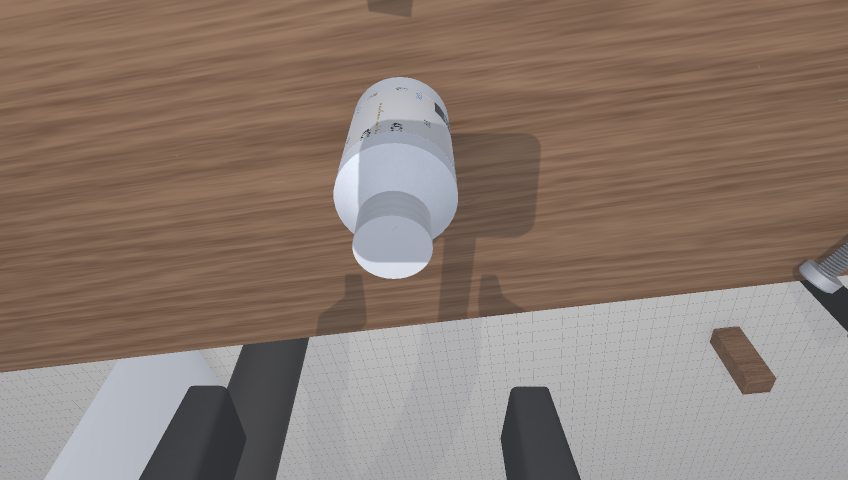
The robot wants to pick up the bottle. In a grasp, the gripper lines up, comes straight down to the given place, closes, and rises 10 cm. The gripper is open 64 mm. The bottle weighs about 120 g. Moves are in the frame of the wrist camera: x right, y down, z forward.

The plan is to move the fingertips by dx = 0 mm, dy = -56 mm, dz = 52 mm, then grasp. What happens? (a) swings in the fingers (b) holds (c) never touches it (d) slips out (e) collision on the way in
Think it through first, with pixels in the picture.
Open fingertips: (296, 200) and (479, 201)
Their height above the table: 94 mm
Way in: clear.
The fingers overlap it by 11 mm from their tips.
Width at the pads: 26 mm
Once gripped, the pads press on it about 15° from head-on.
Weight: about 120 g
Center of mass: (398, 165), 9 mm horizontally from the middle of where it's gripped
The pads can hold that.
Answer: b

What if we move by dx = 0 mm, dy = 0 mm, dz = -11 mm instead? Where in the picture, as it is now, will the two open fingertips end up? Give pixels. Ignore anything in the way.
(217, 435) and (514, 435)

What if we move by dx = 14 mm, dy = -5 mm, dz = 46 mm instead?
(333, 350) and (524, 350)

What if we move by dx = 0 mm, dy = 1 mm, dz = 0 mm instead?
(237, 418) and (505, 419)

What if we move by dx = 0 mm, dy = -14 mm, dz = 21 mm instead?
(266, 340) and (492, 340)

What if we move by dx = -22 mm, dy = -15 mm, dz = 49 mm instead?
(229, 319) and (416, 319)

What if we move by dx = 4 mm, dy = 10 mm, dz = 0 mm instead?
(253, 458) and (520, 457)

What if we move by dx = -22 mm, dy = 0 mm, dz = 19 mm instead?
(187, 388) and (417, 388)
